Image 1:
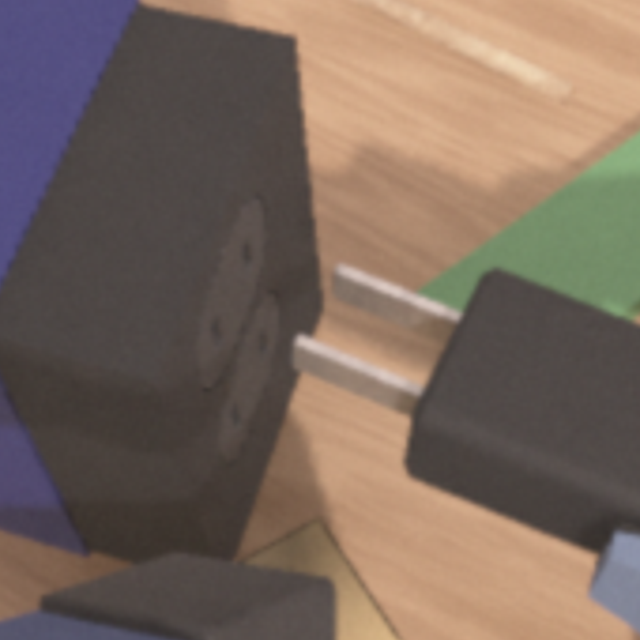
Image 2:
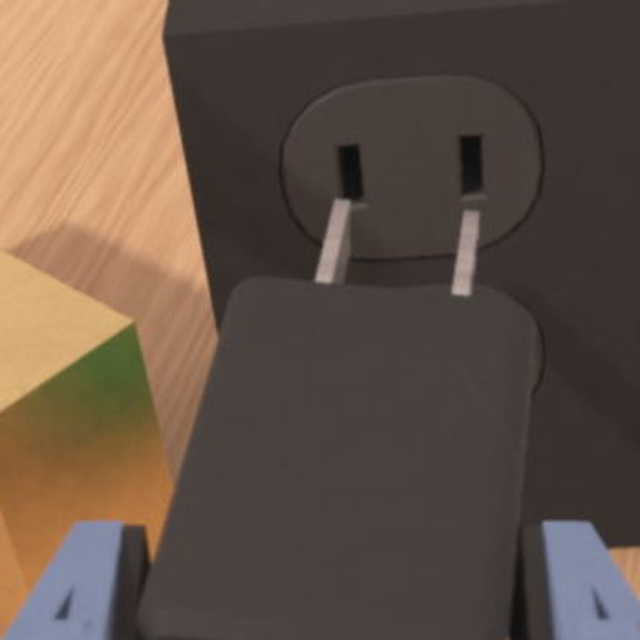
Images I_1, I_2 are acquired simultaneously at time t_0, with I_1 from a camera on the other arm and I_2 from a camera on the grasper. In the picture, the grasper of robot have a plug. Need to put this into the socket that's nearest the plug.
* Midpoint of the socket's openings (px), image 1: [233, 293]
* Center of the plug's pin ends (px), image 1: [314, 314]
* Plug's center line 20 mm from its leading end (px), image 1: [451, 371]
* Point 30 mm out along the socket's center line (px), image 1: [445, 345]
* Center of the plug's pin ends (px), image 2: [406, 229]
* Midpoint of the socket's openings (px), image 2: [411, 172]
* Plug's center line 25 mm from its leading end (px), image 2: [373, 402]
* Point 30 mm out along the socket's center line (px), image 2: [419, 349]
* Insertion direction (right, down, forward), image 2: [0.01, -0.70, 0.71]
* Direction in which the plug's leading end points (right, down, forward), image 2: [0.15, -0.74, 0.66]
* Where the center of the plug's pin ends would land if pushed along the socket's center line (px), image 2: [404, 164]
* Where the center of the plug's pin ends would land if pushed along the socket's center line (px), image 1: [230, 293]
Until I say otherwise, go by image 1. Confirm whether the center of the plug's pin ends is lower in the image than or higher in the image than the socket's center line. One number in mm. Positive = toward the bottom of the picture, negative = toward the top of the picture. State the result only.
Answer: 0.2
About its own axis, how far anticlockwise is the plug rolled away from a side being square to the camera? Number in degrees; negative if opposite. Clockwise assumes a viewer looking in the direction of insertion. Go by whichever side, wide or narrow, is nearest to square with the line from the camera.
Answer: -31
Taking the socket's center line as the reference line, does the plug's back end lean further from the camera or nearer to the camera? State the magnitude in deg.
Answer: 1° nearer
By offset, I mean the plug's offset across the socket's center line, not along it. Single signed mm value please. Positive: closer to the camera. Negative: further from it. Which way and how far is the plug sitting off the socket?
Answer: 1.3
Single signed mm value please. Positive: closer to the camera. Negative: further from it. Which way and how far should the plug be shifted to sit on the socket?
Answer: -1.3
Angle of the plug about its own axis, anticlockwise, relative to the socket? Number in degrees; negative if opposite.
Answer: -6
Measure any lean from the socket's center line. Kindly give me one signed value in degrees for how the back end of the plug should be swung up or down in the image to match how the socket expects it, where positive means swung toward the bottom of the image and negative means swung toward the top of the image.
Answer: -9°
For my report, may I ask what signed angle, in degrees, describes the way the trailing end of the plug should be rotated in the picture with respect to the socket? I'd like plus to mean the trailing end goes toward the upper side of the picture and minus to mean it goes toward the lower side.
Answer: +9°
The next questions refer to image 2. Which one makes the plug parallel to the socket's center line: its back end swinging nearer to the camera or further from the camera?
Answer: Nearer
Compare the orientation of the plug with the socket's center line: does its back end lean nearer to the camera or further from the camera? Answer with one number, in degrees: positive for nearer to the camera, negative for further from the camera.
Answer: -3
